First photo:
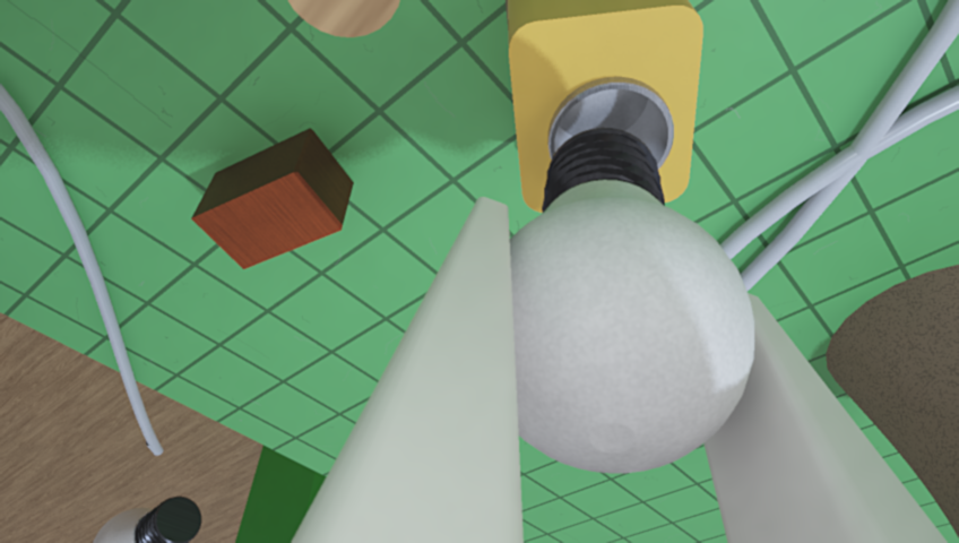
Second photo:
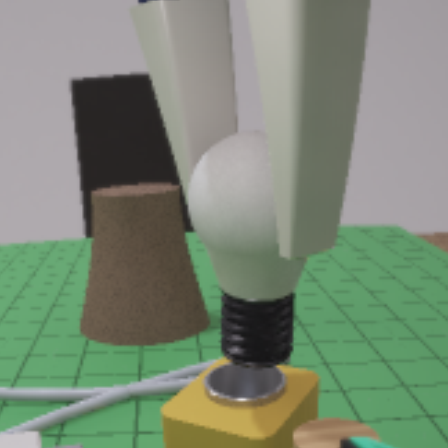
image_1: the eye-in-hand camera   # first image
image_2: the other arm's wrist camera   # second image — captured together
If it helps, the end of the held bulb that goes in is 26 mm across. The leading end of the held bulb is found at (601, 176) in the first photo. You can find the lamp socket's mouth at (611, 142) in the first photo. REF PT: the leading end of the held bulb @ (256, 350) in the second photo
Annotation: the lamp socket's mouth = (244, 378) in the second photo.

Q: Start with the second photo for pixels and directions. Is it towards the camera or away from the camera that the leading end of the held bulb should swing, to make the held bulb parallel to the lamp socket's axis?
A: towards
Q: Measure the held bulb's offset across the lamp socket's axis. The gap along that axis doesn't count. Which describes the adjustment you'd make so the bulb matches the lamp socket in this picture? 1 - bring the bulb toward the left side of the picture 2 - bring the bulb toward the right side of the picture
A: 1
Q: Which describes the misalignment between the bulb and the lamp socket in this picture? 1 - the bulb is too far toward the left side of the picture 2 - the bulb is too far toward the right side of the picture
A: 2
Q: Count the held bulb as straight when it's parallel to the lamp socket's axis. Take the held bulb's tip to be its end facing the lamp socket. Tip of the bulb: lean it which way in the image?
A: Right
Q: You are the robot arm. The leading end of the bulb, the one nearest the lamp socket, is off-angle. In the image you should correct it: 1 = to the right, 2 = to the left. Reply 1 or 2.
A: 1
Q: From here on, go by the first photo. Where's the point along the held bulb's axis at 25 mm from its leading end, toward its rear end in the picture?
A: (603, 235)
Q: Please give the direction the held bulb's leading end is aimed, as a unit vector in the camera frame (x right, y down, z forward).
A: [0.13, -0.59, 0.80]
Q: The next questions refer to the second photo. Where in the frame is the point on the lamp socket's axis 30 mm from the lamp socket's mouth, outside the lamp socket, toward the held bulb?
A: (241, 299)
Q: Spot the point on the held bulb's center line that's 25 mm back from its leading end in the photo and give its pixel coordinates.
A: (258, 285)
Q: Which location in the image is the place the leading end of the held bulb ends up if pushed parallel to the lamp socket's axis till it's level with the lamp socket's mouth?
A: (257, 376)
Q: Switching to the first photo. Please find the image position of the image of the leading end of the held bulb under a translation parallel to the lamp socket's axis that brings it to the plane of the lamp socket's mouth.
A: (596, 154)
